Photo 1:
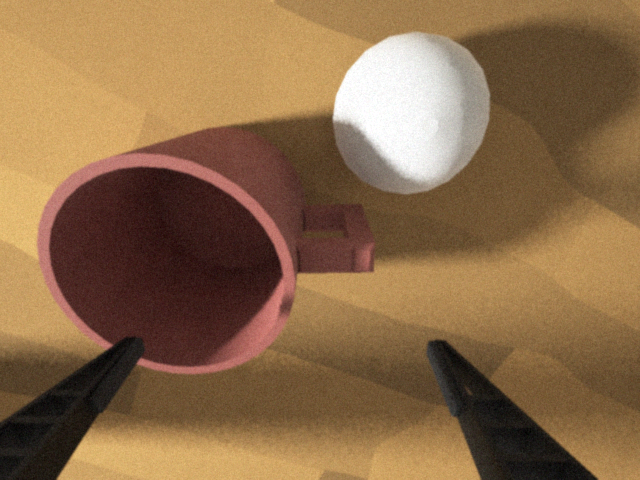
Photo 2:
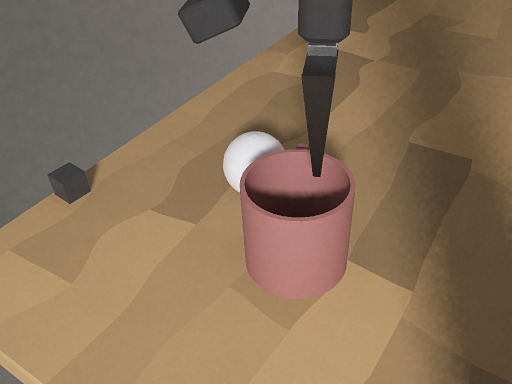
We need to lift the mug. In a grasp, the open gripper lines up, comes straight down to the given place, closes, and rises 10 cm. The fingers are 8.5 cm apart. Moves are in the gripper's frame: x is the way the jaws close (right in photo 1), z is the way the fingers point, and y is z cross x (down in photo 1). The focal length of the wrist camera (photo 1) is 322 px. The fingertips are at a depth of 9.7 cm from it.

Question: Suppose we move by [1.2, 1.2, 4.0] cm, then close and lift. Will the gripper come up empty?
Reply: No
